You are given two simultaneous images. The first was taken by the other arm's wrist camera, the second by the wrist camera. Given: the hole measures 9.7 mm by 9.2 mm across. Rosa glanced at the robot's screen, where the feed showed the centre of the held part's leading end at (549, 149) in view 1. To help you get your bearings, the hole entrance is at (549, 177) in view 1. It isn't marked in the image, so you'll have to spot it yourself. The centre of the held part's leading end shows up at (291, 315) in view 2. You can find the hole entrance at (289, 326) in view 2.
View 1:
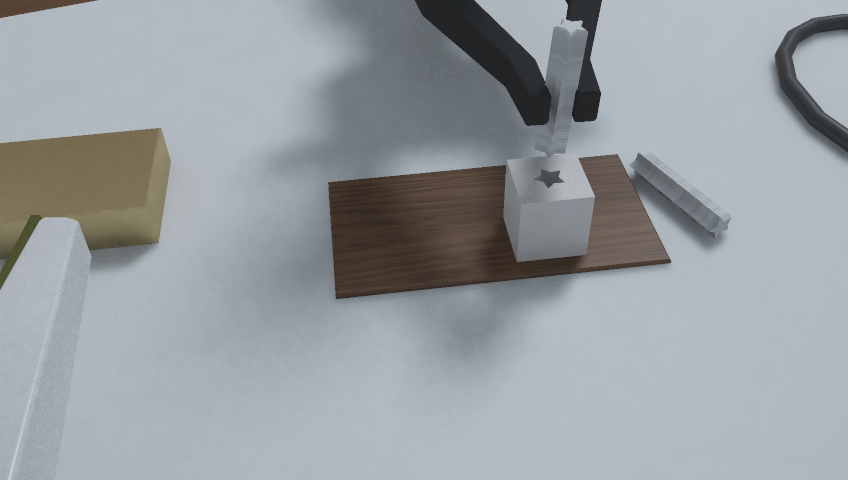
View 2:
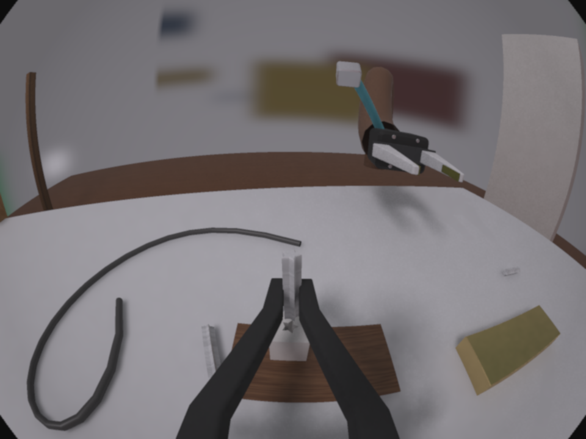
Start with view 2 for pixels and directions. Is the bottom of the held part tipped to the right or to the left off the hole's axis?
right
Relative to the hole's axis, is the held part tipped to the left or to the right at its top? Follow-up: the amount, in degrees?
2.8° left
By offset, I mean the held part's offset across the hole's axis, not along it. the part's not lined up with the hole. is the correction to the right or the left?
to the left
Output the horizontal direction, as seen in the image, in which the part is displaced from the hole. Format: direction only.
right
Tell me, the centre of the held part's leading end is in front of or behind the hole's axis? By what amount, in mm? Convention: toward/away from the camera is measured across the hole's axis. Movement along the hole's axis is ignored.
0.0 mm
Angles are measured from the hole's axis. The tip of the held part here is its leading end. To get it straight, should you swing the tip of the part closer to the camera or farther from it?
farther
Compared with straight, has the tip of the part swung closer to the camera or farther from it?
closer
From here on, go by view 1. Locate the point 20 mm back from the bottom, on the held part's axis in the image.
(559, 92)
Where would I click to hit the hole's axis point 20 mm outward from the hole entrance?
(555, 122)
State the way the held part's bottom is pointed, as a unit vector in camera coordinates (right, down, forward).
[-0.03, 0.71, 0.71]
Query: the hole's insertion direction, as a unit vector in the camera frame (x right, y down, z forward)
[0.03, 0.73, 0.68]
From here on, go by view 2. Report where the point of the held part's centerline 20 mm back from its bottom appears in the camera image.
(291, 289)
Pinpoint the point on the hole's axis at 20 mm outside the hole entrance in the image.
(291, 304)
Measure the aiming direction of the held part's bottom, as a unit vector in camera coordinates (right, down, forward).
[0.01, 0.91, 0.42]
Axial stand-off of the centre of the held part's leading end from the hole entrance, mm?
10.6 mm
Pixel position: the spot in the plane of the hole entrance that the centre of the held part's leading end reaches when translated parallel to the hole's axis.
(291, 326)
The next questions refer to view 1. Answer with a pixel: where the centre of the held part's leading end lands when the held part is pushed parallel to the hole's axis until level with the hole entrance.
(547, 177)
